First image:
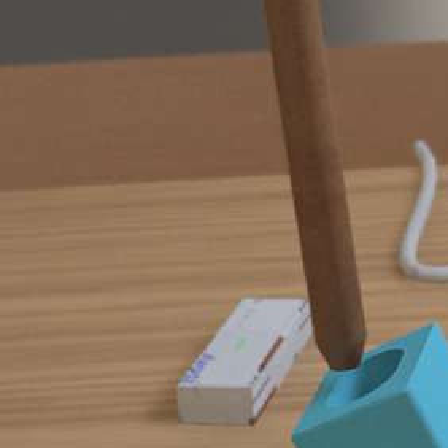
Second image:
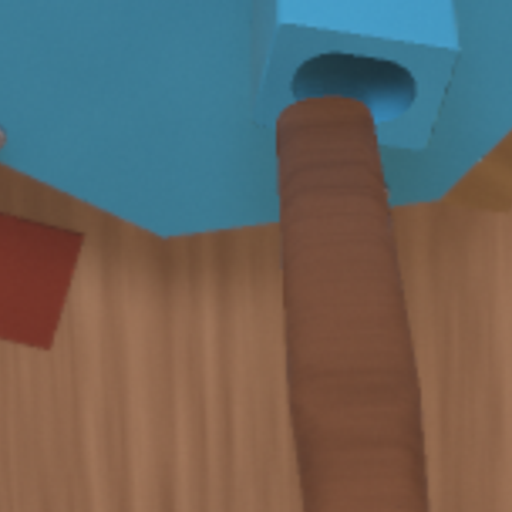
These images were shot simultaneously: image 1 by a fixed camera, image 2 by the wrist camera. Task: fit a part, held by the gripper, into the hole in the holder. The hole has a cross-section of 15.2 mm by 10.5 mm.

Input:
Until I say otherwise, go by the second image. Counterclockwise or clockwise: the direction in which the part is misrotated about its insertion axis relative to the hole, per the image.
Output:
counterclockwise

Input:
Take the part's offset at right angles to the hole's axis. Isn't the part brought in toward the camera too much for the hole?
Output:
No

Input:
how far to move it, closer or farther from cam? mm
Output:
closer, 2 mm

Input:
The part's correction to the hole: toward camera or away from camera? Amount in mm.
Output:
Toward camera, 2 mm.

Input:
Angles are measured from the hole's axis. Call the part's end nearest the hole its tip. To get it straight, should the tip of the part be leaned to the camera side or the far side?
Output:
Lean it 20° to the camera side.

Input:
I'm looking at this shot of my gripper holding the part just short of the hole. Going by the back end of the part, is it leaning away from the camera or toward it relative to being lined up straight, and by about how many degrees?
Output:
Toward the camera, 20°

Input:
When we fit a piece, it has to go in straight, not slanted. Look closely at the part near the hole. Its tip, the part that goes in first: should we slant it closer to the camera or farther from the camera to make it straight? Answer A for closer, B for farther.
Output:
A

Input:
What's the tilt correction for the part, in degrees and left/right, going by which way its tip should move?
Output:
2° right

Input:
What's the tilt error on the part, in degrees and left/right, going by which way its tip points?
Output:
2° left

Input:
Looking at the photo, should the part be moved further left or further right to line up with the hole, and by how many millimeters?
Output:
Further right, 4 mm
